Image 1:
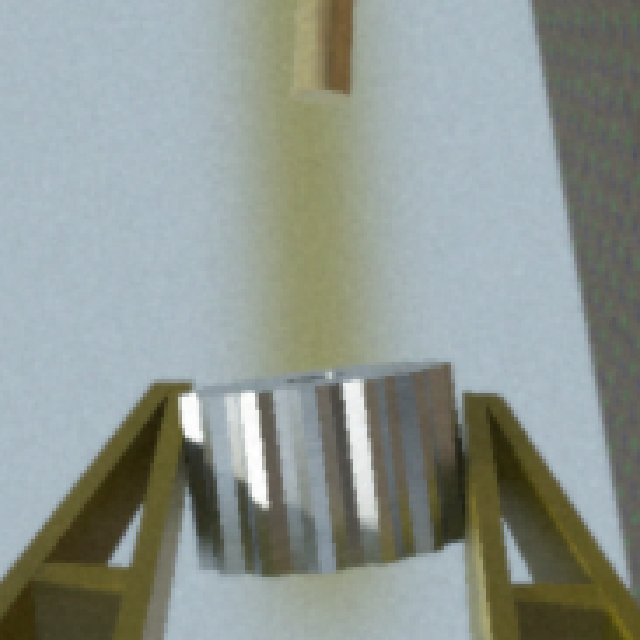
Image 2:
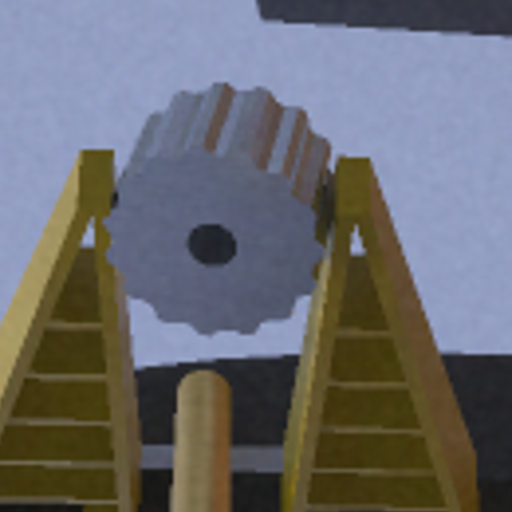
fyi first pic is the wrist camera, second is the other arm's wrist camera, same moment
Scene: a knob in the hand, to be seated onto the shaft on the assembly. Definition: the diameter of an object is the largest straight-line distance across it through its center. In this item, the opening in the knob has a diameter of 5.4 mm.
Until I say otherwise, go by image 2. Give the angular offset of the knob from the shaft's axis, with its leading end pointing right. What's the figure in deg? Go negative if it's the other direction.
-9
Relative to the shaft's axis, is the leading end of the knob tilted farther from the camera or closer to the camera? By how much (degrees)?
8 degrees farther
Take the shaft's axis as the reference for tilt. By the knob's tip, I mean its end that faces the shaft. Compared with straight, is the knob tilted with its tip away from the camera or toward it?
It's tilted with its tip away from the camera.
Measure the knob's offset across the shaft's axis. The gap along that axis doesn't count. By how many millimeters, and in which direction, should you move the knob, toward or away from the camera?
4.1 mm away from the camera
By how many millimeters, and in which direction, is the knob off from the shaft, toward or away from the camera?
4.1 mm toward the camera
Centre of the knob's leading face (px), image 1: [314, 377]
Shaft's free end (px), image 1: [321, 97]
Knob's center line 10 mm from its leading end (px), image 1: [328, 492]
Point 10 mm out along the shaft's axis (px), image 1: [316, 208]
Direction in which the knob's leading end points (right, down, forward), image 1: [-0.12, -0.99, 0.06]
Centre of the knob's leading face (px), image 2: [212, 245]
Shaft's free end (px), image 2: [204, 393]
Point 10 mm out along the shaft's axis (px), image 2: [205, 343]
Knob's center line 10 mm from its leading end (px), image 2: [227, 197]
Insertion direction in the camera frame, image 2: [0.00, 0.44, -0.90]
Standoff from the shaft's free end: 2.43 cm
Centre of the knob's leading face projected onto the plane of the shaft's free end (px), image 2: [209, 355]
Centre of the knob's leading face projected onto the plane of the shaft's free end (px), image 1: [326, 109]
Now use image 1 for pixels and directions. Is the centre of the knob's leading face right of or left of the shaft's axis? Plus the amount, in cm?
0.05 cm right
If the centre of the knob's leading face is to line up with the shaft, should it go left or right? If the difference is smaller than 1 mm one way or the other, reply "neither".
neither
